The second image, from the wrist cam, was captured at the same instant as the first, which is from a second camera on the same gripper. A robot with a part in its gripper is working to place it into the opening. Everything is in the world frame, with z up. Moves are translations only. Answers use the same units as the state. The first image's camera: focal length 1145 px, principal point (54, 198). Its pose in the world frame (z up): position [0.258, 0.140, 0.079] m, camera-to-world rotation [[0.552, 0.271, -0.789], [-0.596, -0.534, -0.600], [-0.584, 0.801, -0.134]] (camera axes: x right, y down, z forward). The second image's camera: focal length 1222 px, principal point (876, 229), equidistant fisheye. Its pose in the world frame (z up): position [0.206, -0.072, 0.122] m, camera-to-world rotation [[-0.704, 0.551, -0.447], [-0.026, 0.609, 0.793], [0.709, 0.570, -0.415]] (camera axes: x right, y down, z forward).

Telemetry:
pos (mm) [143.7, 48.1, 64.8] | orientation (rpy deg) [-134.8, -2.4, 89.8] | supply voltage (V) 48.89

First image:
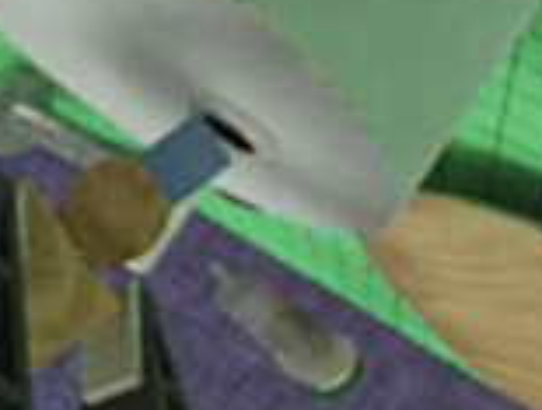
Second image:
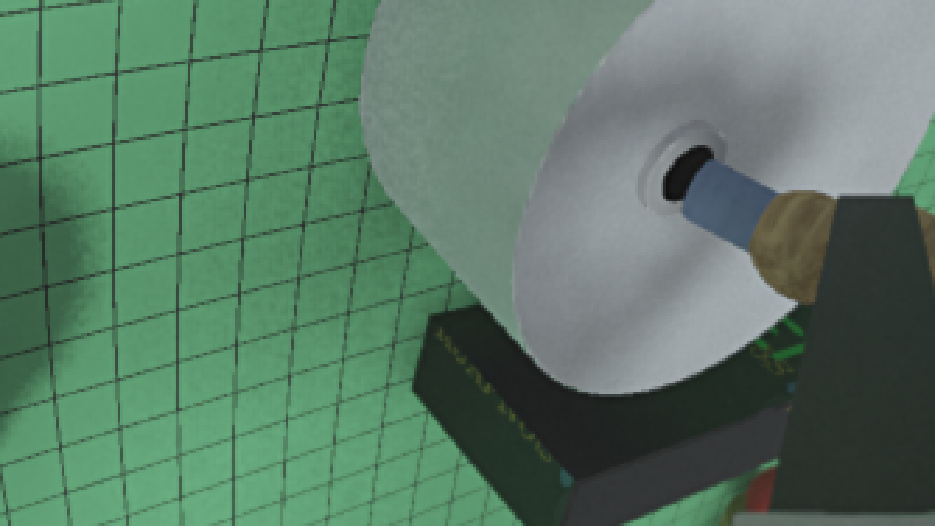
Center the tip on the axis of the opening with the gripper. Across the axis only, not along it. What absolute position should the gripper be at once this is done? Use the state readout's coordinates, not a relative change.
[143.8, 46.7, 64.8]
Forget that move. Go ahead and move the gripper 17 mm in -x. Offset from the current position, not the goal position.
[-17.0, 0.0, 0.0]
